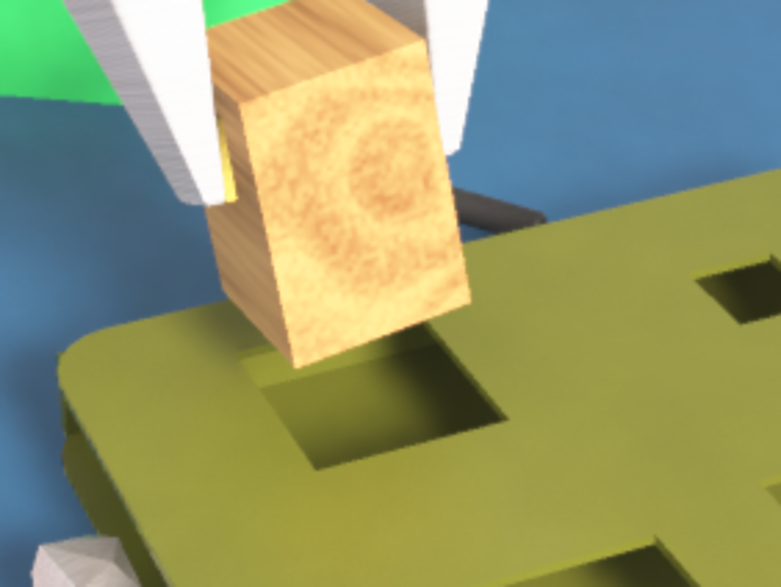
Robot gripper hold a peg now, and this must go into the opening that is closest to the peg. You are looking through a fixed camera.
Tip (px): (343, 296)
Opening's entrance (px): (368, 385)
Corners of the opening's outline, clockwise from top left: (234, 352), (416, 308), (510, 420), (315, 471)
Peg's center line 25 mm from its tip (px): (321, 186)
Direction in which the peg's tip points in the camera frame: [0.21, 0.90, 0.38]
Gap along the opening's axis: 14.7 mm
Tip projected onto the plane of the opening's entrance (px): (343, 356)
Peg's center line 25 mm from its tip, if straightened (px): (344, 190)
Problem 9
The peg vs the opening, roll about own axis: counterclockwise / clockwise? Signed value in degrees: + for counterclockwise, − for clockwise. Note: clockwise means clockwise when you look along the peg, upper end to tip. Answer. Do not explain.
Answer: 0.7
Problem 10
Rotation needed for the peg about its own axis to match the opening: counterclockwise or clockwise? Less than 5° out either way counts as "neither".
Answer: neither
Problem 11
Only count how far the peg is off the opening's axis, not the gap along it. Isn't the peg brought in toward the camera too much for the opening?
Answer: No
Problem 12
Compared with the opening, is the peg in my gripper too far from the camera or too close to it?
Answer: It's too far from the camera.
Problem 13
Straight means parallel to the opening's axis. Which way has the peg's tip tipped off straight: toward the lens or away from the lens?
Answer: Toward the lens, by 4.4°.
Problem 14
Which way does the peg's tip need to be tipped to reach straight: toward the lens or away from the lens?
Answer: Away from the lens, by 4.4°.
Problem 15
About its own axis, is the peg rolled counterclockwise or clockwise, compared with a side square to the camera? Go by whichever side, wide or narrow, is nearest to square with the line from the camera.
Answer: Counterclockwise
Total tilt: 11.2°
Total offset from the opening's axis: 11.1 mm
